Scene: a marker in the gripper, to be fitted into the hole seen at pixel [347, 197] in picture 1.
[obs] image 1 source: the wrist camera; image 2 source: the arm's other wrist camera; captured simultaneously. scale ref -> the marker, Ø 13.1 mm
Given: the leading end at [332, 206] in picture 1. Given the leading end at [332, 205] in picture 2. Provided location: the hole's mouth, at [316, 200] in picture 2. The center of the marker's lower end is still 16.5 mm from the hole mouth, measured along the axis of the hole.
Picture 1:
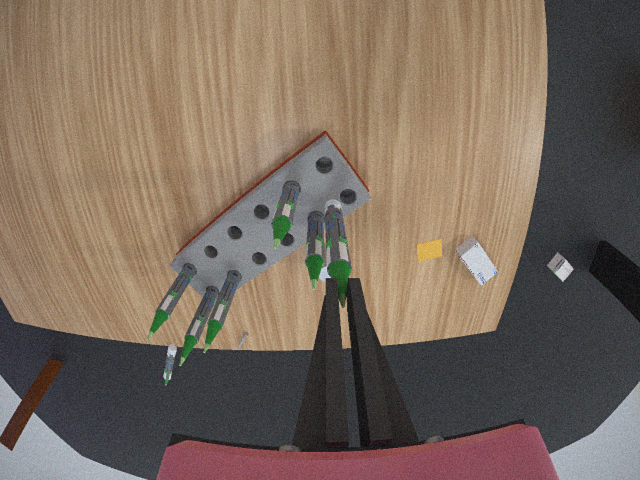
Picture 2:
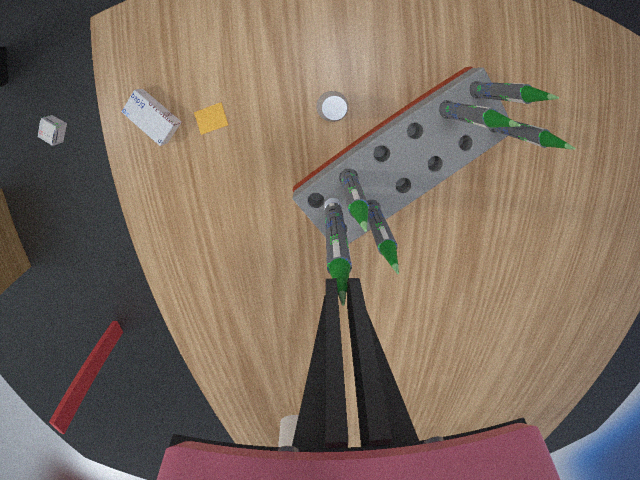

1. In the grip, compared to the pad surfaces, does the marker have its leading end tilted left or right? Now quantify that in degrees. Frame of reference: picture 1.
0 deg
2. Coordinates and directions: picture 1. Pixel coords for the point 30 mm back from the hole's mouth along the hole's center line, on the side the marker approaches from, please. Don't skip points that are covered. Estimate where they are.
[351, 210]
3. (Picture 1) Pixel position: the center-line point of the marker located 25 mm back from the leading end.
[334, 219]
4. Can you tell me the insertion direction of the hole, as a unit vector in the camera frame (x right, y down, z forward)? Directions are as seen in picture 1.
[0.00, -0.46, 0.89]
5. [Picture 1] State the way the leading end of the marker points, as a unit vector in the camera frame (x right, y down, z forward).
[0.00, -0.46, 0.89]
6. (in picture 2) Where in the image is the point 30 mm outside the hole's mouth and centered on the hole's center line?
[315, 214]
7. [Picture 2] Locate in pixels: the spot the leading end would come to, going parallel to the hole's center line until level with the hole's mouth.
[332, 198]
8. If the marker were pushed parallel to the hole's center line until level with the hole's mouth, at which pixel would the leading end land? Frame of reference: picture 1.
[332, 199]
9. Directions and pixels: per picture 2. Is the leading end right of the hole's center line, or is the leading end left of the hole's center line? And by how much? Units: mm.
13.3 mm right
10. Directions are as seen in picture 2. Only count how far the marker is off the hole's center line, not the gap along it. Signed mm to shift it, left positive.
13.3 mm
